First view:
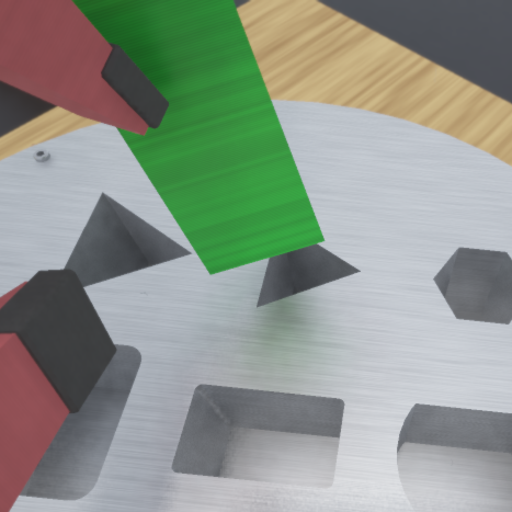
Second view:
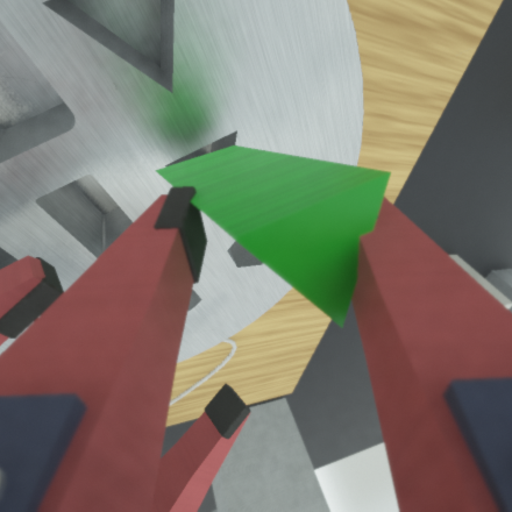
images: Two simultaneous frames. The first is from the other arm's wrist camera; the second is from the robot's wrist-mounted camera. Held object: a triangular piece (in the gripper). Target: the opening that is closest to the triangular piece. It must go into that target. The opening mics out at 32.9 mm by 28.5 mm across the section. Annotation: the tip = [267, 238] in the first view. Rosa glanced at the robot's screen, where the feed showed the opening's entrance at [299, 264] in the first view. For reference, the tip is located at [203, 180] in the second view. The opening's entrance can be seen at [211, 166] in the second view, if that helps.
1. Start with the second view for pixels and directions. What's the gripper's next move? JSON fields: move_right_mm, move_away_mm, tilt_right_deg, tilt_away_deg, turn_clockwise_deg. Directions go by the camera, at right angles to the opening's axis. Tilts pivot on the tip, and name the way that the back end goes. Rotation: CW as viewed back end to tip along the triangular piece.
{"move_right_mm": 4.9, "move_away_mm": 5.6, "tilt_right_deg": -12, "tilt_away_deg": 17, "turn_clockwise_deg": -12}

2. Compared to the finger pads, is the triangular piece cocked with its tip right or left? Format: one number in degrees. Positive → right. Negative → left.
-27

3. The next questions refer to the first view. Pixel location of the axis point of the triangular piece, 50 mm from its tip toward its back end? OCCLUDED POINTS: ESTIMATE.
[166, 32]

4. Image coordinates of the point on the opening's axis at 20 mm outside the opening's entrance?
[290, 220]

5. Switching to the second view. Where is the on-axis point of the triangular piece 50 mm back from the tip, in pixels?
[259, 211]

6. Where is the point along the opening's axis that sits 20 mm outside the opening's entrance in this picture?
[222, 190]

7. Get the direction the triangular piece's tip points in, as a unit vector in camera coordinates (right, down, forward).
[-0.45, -0.29, 0.84]

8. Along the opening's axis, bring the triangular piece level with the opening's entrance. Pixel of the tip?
[195, 160]

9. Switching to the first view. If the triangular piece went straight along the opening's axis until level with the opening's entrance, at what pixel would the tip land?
[277, 275]
